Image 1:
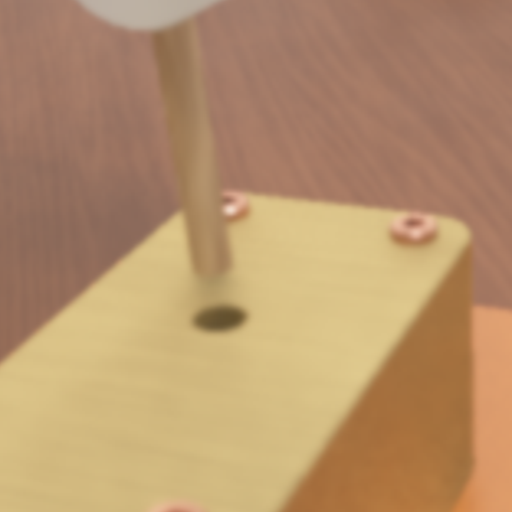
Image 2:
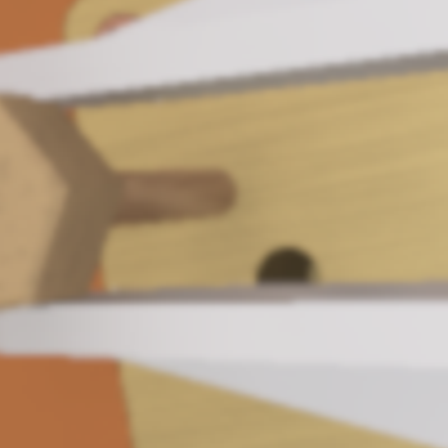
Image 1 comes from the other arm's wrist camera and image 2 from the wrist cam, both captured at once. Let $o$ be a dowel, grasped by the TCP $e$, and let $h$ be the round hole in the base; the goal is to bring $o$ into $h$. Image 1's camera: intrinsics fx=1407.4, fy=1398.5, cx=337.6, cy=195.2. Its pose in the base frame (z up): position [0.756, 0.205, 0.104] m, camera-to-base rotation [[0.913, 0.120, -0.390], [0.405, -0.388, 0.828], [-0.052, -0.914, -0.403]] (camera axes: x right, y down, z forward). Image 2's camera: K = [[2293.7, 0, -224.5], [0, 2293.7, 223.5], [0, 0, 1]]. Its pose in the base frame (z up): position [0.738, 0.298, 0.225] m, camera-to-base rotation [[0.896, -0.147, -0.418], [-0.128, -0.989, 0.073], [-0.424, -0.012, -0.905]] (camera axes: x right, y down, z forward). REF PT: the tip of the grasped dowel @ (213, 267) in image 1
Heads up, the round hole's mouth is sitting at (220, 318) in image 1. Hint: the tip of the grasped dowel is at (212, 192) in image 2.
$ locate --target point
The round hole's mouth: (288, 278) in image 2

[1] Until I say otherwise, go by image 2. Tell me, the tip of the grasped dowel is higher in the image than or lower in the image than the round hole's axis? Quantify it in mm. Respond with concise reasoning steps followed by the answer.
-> Tip at (212, 192), round hole at (288, 278)
Gap along the axis ≈ 0.8 mm
Pushed straight in, it lands at (215, 192)
Its miss has a component of 86.4 px up in the image
Scale that way ≈ 12.51 px/mm
Offset = 86.4 / 12.51 = 6.9 mm
So: 6.9 mm higher
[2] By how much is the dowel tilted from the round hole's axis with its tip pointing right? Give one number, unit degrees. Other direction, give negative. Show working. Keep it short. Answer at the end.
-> Tip at (212, 192)
30 mm back along its center line: (85, 201)
If it were straight, that would be at (102, 181)
The difference has a component of 17.4 px left
At about 14.08 px/mm, that's 17.4 / 14.08 = 1.2 mm
Its back end leans asin(1.2 / 30) = 2° that way, so its tip points right
So: 2
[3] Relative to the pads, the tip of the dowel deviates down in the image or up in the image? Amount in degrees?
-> 0°
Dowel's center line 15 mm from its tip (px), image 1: (189, 124)
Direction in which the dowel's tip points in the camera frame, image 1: [0.11, 0.90, 0.41]
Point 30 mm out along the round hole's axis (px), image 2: (189, 283)
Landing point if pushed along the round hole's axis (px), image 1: (213, 274)
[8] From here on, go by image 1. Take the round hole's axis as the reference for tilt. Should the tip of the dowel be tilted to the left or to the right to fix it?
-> The tip should be tilted to the left.
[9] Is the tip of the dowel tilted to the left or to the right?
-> The tip is tilted to the right.
